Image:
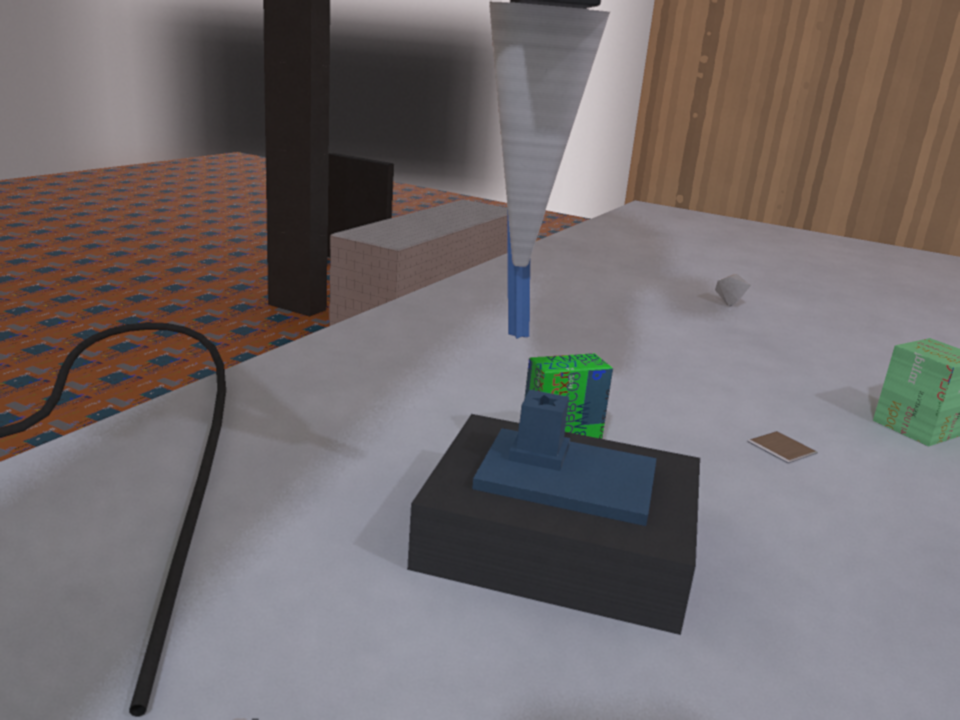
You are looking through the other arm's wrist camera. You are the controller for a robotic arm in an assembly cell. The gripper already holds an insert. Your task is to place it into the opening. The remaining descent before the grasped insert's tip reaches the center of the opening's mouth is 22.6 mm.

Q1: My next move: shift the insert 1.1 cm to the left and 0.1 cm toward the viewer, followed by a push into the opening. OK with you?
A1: Not yet. That move goes the wrong way. Tilt the insert's upper end 5.1° to the right and 5.0° away from the viewer, pivoting on its tip. Twist it 14.6° clockwise, as seen from its upper end. Move the insert 1.1 cm to the right and 0.1 cm toward the viewer. Then push it straight in.
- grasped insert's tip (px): (519, 335)
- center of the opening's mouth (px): (545, 400)
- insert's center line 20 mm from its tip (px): (519, 279)
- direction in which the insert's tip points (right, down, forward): [0.02, 0.89, 0.45]
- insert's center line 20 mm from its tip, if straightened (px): (525, 278)
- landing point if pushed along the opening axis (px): (513, 395)
